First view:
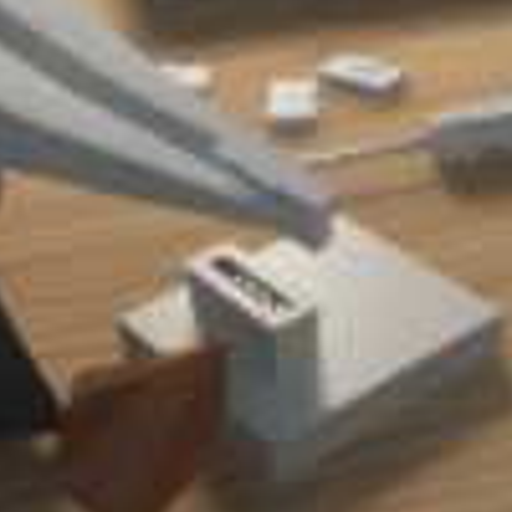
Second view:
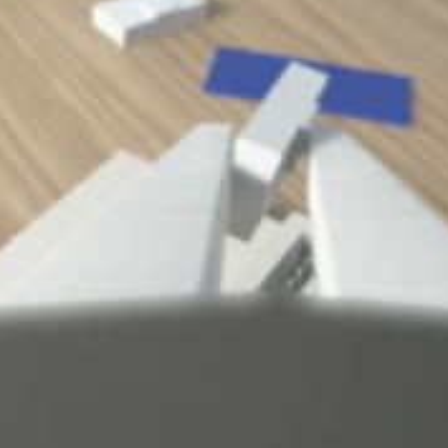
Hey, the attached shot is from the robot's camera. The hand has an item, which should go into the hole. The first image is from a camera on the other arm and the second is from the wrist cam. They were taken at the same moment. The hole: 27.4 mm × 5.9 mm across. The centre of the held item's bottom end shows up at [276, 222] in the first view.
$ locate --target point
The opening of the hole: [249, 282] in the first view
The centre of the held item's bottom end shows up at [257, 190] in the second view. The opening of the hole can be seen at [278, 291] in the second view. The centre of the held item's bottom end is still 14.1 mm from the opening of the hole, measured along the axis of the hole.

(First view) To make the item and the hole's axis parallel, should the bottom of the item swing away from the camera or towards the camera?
towards

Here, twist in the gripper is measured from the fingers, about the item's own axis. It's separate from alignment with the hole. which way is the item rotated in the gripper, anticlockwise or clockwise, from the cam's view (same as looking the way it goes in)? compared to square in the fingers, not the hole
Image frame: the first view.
clockwise

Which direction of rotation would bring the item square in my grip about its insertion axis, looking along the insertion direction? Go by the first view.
Counterclockwise

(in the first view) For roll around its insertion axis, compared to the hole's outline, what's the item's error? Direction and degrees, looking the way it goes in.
Counterclockwise 12°

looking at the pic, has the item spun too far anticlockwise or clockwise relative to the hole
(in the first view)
anticlockwise

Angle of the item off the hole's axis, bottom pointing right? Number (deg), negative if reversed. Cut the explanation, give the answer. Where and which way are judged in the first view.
-1

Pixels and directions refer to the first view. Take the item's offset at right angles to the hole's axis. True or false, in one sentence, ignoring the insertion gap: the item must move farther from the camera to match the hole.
False, it must not move farther from the camera.

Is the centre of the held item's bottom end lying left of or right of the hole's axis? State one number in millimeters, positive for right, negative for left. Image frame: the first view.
6.9

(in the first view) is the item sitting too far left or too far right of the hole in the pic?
too far right
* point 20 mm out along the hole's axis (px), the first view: [242, 204]
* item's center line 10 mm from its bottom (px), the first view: [274, 187]
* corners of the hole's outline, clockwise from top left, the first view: [204, 262], [225, 253], [297, 303], [276, 314]
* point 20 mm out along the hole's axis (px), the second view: [293, 185]
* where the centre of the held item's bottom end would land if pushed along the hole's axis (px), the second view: [248, 262]
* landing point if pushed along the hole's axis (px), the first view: [280, 276]
